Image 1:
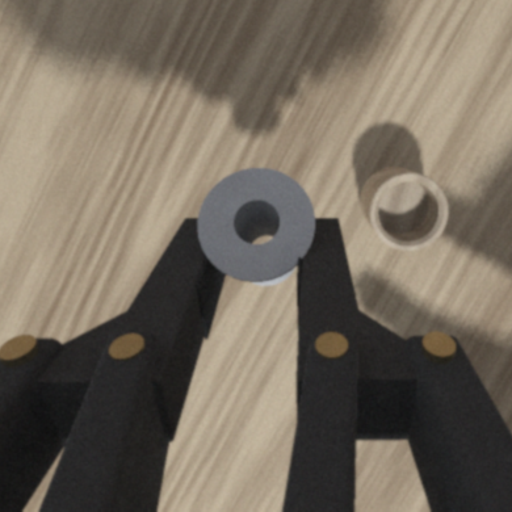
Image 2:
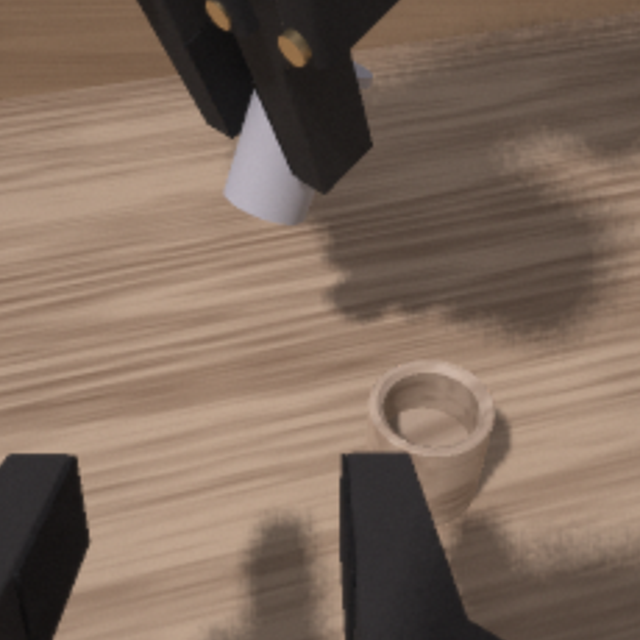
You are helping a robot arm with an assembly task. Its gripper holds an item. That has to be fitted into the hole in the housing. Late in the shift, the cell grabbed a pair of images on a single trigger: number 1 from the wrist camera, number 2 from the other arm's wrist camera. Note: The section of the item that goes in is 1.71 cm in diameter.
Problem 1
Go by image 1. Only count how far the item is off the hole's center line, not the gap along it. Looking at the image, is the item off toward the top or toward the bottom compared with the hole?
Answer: It's off toward the bottom of the image.
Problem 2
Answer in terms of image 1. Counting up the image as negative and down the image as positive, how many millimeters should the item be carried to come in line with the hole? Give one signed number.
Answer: -5.2 mm
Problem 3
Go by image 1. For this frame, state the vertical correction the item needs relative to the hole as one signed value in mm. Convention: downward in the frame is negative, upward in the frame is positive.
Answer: +5.2 mm
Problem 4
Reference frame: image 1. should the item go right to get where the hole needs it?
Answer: yes
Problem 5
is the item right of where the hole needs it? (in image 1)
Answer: no
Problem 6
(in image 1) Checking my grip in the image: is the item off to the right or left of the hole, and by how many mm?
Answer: Left, 43.9 mm
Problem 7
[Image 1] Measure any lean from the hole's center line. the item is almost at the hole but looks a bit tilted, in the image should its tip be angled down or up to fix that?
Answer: its tip should be angled up.
